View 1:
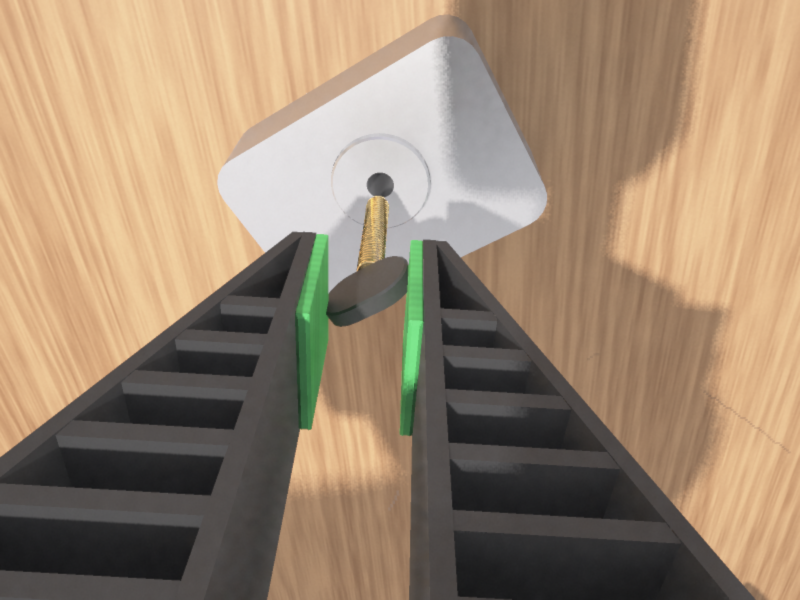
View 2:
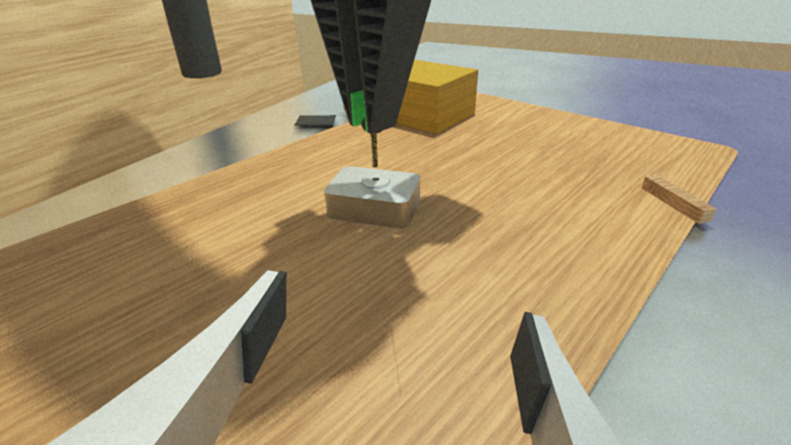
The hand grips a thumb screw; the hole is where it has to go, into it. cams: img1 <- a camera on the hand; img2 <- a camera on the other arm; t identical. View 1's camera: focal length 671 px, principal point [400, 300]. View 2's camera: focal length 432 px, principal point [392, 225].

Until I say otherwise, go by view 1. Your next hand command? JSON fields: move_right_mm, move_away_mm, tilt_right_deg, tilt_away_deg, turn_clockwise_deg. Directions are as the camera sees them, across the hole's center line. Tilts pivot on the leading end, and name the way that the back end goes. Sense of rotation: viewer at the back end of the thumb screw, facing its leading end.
{"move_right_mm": 0.0, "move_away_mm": 0.0, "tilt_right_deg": 0, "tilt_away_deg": 0, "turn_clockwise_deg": 0}
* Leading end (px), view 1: [377, 206]
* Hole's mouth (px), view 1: [380, 185]
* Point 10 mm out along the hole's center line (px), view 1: [377, 209]
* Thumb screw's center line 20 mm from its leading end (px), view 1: [370, 266]
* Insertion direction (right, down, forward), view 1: [0.02, -0.55, 0.83]
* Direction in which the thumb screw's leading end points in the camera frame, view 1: [0.02, -0.55, 0.83]
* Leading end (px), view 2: [375, 166]
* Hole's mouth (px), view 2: [375, 179]
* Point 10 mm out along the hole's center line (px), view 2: [375, 164]
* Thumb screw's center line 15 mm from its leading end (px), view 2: [374, 143]
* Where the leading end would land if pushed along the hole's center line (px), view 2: [375, 179]
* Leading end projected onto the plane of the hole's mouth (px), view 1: [380, 185]
